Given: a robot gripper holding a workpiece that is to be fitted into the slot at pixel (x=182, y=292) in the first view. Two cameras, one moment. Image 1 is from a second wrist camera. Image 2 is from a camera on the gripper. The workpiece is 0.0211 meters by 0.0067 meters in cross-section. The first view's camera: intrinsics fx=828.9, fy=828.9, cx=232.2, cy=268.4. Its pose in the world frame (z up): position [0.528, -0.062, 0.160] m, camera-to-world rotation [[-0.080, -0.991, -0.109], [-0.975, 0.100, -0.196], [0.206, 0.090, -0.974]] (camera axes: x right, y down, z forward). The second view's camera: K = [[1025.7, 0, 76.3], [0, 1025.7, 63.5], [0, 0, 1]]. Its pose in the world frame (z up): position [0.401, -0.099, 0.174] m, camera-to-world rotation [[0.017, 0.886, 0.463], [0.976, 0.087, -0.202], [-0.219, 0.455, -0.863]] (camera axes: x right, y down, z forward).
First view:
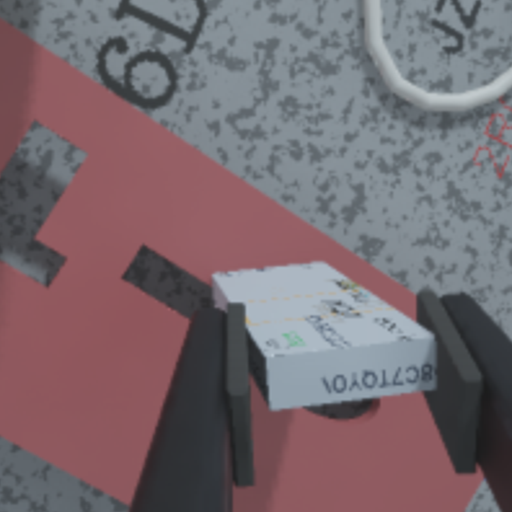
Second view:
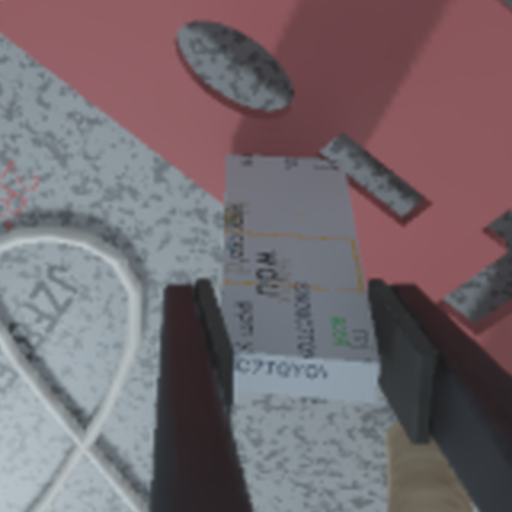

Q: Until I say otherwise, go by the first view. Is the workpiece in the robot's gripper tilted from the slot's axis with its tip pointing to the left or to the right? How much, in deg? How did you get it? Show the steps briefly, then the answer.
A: Tip at (268, 285)
50 mm back along its center line: (340, 359)
If it were straight, that would be at (366, 328)
The difference has a component of 24.6 px to the left
At about 7.43 px/mm, that's 24.6 / 7.43 = 3.3 mm
Its tail end leans asin(3.3 / 50) = 4° that way, so its tip points to the right
Answer: right, 4°
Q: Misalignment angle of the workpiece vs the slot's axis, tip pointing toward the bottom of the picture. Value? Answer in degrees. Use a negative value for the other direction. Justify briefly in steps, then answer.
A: Tip at (268, 285)
50 mm back along its center line: (340, 359)
If it were straight, that would be at (366, 328)
The difference has a component of 30.4 px toward the bottom of the picture
At about 7.73 px/mm, that's 30.4 / 7.73 = 3.9 mm
Its tail end leans asin(3.9 / 50) = 4° that way, so its tip points toward the top of the picture
Answer: -4
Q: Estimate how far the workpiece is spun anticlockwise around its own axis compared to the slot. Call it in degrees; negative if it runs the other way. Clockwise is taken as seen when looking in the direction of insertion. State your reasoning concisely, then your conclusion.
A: Across its tip, its midline runs from (213, 291) to (323, 279)
Matched to the slot, that would run from (222, 255) to (314, 314)
So it's rolled about 38° anticlockwise
Answer: 38
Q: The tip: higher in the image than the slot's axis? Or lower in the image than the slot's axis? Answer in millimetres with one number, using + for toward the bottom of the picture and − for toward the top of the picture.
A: -1.1
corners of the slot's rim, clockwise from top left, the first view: (142, 243), (242, 305), (220, 340), (120, 279)
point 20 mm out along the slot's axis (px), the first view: (200, 307)
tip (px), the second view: (283, 173)
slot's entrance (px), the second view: (373, 180)
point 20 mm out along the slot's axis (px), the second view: (377, 247)
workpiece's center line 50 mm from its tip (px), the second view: (295, 347)
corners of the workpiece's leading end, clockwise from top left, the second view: (226, 154), (343, 160), (340, 192), (225, 185)
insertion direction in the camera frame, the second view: [0.22, -0.46, 0.86]
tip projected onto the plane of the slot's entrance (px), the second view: (283, 169)
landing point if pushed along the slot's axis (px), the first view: (267, 284)
